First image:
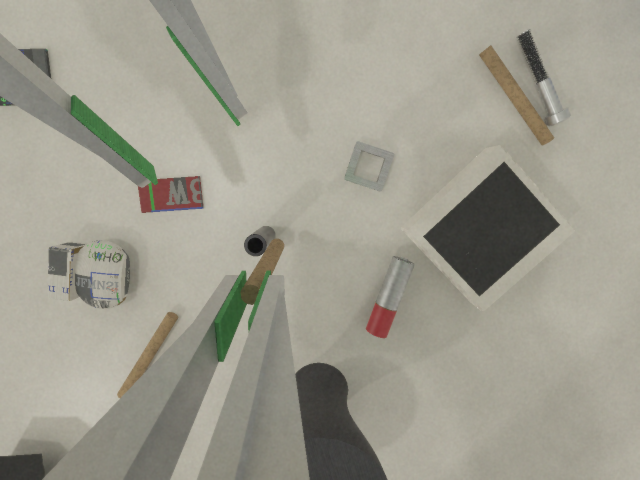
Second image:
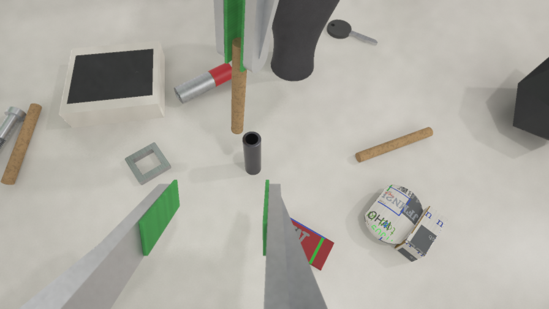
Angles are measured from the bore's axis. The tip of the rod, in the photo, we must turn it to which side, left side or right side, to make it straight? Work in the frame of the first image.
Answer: left

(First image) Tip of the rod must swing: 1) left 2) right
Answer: 1

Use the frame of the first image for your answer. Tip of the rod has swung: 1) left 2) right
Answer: 2

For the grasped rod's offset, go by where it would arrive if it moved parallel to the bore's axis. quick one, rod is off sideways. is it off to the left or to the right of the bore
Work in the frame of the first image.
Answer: to the right

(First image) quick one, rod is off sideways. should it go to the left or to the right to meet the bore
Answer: to the left

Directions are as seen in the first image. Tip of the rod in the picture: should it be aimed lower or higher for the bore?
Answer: lower
